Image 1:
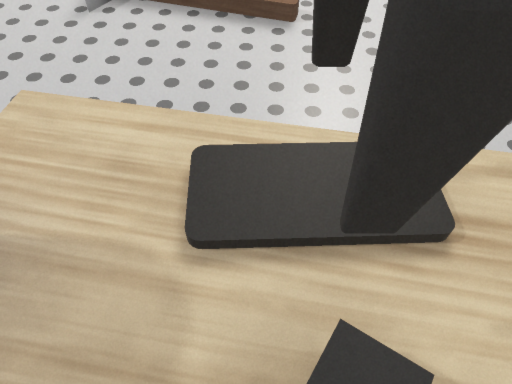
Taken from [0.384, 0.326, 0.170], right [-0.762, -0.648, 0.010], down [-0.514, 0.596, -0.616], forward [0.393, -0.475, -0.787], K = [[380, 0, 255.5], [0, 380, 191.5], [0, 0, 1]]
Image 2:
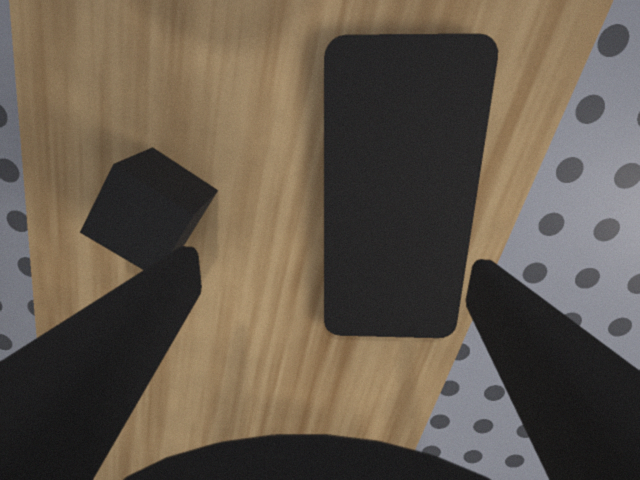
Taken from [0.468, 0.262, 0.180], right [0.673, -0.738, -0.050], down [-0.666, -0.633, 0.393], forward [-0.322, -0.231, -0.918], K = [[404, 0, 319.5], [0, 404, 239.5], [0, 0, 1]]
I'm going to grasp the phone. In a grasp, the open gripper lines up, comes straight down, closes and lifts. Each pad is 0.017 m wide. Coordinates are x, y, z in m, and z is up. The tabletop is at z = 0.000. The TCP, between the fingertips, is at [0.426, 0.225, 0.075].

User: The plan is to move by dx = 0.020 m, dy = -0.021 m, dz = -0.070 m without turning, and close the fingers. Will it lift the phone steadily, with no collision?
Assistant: Yes
